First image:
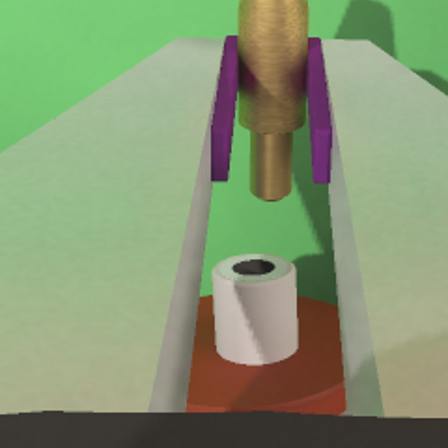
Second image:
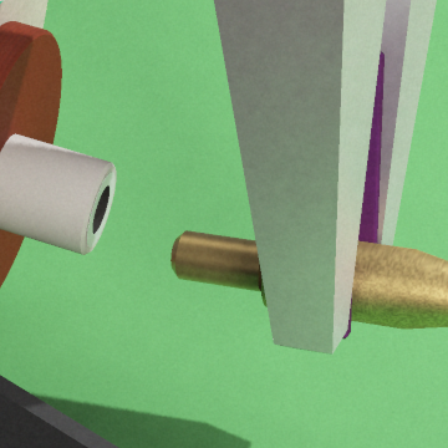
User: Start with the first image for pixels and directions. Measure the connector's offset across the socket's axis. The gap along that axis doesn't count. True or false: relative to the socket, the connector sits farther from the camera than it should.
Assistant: True
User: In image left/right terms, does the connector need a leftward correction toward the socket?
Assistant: Yes
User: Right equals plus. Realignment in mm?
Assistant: -2.6 mm
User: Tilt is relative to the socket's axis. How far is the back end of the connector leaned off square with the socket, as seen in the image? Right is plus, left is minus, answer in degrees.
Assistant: 3°
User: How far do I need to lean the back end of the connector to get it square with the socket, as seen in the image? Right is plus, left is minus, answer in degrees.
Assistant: -3°
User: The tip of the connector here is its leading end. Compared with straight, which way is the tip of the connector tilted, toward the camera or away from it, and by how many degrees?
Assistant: Away from the camera, 11°
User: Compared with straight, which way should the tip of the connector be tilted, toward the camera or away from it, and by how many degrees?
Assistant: Toward the camera, 11°
